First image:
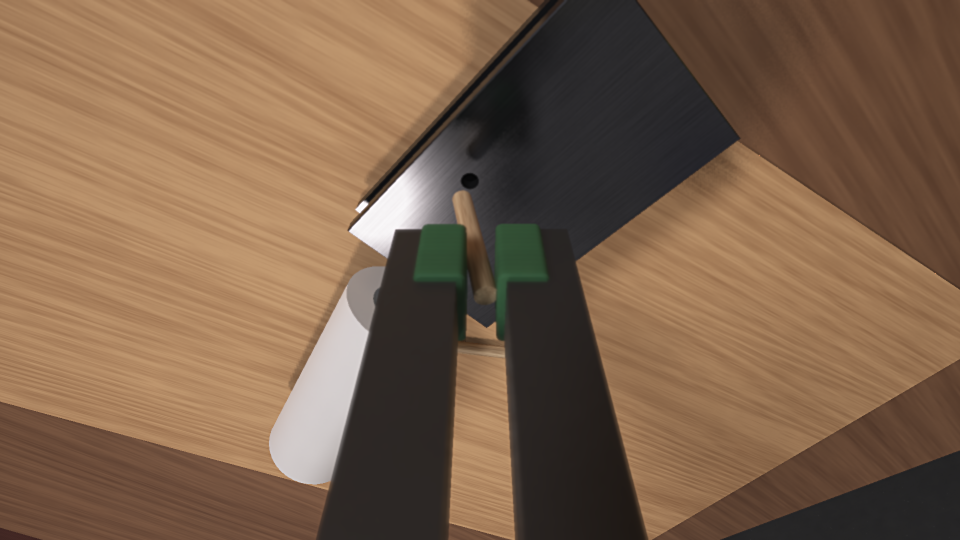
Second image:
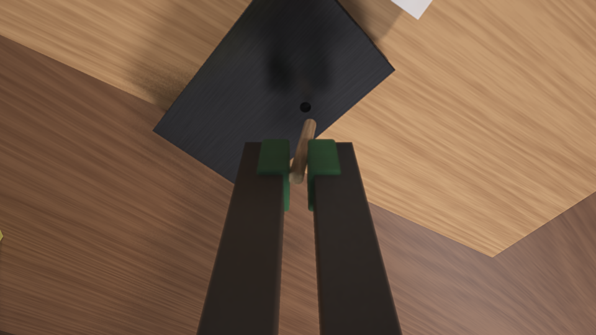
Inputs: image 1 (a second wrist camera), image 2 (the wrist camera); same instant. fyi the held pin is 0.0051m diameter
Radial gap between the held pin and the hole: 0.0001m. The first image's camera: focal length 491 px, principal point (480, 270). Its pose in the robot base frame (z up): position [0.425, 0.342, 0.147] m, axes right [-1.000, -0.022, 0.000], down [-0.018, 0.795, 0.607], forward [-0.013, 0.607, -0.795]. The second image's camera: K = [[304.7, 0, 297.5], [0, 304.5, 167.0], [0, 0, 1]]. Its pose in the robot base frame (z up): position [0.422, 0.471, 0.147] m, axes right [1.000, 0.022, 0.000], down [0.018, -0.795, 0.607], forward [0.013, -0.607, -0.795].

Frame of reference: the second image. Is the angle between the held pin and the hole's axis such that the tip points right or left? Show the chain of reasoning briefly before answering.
Tip at (310, 124)
30 mm back along its center line: (299, 163)
If it were straight, that would be at (312, 166)
The difference has a component of 13.1 px left
At about 2.85 px/mm, that's 13.1 / 2.85 = 4.6 mm
Its back end leans asin(4.6 / 30) = 9° that way, so its tip points right
=> right

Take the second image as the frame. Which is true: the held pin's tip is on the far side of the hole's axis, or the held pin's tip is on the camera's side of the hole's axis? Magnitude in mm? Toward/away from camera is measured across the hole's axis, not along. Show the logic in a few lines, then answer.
The second image: tip at (310, 124), hole at (305, 107)
The first image: tip at (462, 199), hole at (469, 181)
Let g be the gap along the axis, d the offset away from the second image's camera, and s the offset to the right in the second image
s ≈ 1.7 mm
In the second image it looks 7.2 mm out along the axis: 0.44 g + 0.9 d - 0.01 s = 7.2
In the first image it looks 4.8 mm out along the axis: 0.46 g - 0.88 d + 0.1 s = 4.8
Solving: g = 13.1 mm, d = 1.6 mm
=> far side, 1.6 mm

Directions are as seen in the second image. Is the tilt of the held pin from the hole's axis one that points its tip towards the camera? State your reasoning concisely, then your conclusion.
Tip at (310, 124)
30 mm back along its center line: (299, 163)
If it were straight, that would be at (312, 166)
The difference has a component of 3.0 px towards the camera
At about 2.28 px/mm, that's 3.0 / 2.28 = 1.3 mm
Its back end leans asin(1.3 / 30) = 2° that way, so its tip points away from the camera
=> no
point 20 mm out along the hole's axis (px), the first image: (468, 217)
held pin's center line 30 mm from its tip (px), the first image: (479, 269)
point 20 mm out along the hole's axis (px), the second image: (306, 129)
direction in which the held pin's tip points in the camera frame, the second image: [0.16, -0.57, 0.80]
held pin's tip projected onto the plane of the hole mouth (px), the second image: (309, 110)
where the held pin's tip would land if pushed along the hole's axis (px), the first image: (463, 176)

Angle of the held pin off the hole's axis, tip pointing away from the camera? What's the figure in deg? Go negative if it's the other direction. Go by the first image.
-1

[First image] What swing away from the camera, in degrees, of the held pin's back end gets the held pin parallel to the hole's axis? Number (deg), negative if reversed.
-1
